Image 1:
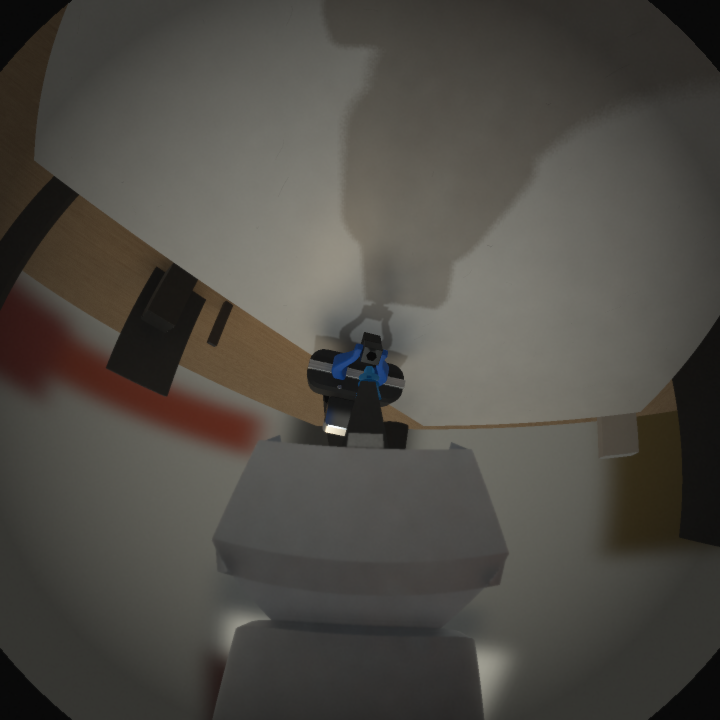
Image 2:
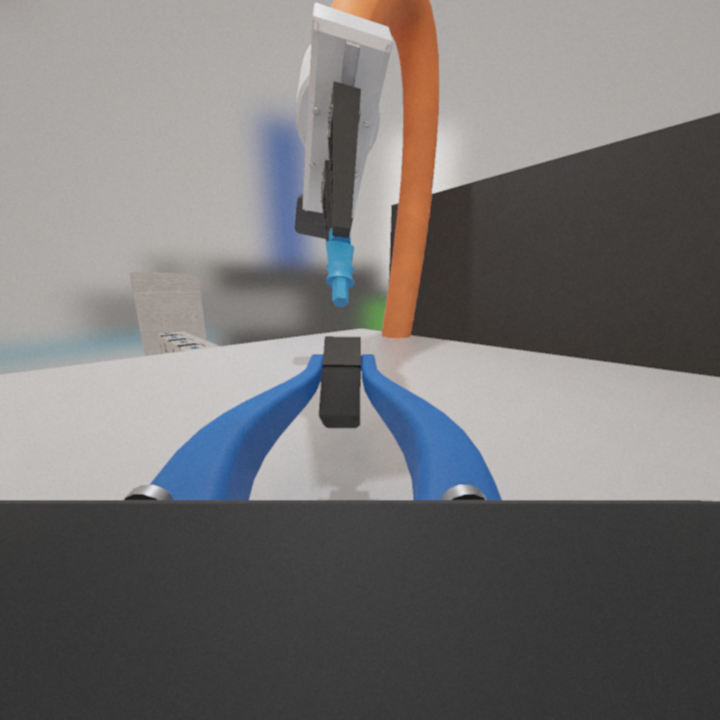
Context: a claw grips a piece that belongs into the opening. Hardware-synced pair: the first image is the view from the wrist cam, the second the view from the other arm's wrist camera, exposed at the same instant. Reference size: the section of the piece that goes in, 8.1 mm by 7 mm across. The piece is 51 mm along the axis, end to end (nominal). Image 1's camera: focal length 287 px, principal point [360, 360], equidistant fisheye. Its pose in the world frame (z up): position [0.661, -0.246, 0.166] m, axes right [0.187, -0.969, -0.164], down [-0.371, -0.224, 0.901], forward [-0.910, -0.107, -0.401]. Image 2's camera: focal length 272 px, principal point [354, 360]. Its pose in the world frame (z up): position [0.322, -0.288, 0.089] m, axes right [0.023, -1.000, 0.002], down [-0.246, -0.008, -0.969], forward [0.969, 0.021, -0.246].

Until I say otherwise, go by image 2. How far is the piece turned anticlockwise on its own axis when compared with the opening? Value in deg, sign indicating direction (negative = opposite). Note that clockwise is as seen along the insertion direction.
13
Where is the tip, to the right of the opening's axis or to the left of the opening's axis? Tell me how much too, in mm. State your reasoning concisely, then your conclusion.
Tip at [340, 302], opening at [343, 344]
Gap along the axis ≈ 23.3 mm
Pushed straight in, it lands at [338, 342]
Its miss has a component of 5.2 px to the left
Scale that way ≈ 2.19 px/mm
Offset = 5.2 / 2.19 = 2.4 mm
Answer: left, 2.4 mm
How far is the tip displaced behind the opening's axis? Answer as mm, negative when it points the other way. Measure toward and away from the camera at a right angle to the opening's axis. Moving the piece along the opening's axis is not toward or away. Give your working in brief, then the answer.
Image 2: tip at [340, 302], opening at [343, 344]
Image 1: tip at [369, 370], opening at [371, 356]
Let g be the gap along the axis, d the offset away from image 2's camera, and s the offset to the right in image 2
s ≈ -2.4 mm
In image 2 it looks 20.7 mm out along the axis: 0.86 g - 0.51 d - 0.01 s = 20.7
In image 1 it looks 10.3 mm out along the axis: 0.42 g - 0.88 d + 0.24 s = 10.3
Solving: g = 23.3 mm, d = -1.2 mm
Answer: -1.2
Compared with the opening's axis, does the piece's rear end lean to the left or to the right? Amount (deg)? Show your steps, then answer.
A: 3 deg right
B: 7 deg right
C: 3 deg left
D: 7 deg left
Tip at [340, 302]
30 mm back along its center line: [340, 259]
If it were straight, that would be at [342, 258]
The difference has a component of 2.6 px to the left
At about 1.84 px/mm, that's 2.6 / 1.84 = 1.4 mm
Its rear end leans asin(1.4 / 30) = 3° that way, so its tip points to the right
Answer: C
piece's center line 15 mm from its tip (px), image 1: [369, 379]
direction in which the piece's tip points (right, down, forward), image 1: [0.04, -0.41, 0.91]
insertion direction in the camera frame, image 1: [0.00, -0.43, 0.90]
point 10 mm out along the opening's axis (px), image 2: [344, 326]
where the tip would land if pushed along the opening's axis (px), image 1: [368, 357]
